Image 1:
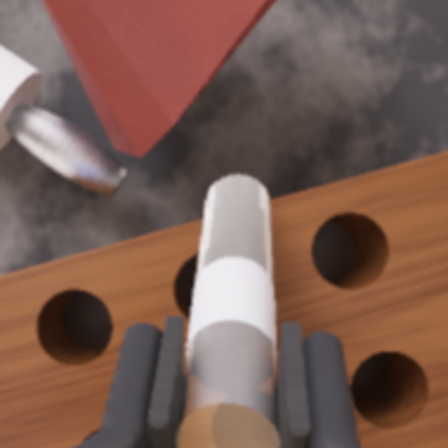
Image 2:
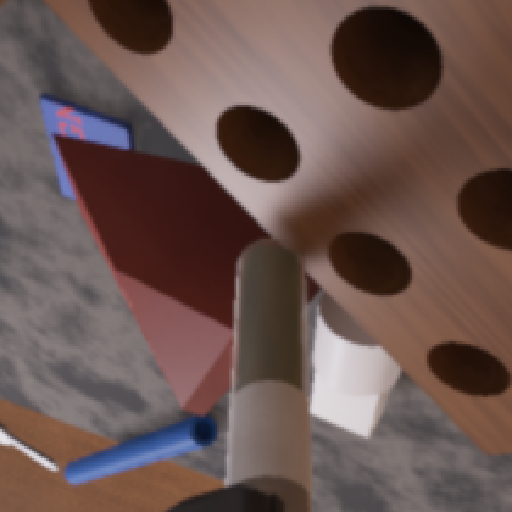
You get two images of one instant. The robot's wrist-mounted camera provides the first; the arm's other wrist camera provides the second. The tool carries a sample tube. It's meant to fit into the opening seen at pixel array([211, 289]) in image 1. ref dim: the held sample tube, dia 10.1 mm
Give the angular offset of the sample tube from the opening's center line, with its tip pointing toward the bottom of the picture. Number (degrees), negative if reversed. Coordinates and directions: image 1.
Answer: -28
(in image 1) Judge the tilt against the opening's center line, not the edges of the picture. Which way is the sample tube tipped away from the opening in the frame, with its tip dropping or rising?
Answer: rising
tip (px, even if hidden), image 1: [237, 201]
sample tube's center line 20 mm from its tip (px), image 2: [270, 355]
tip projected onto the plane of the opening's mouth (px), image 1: [237, 202]
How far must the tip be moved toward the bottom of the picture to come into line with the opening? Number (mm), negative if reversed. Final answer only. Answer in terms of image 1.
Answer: 14.3
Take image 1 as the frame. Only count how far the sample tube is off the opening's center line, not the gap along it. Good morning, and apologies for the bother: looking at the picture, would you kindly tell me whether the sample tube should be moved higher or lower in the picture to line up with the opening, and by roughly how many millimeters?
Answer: Lower, by 14.3 mm
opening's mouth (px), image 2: [368, 264]
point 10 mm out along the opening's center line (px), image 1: [213, 291]
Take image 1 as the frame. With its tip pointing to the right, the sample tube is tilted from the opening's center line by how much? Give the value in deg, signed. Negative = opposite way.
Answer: 4
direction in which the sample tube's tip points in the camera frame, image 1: [0.09, -0.46, 0.88]
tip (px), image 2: [271, 262]
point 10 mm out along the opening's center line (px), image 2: [339, 315]
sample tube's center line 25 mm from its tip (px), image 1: [234, 275]
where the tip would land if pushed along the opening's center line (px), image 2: [277, 251]
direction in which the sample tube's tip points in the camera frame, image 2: [0.10, -0.75, 0.65]
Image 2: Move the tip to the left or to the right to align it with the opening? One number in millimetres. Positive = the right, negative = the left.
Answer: 12.5
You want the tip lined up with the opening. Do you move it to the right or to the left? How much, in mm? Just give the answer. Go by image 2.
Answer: 12.5 mm right
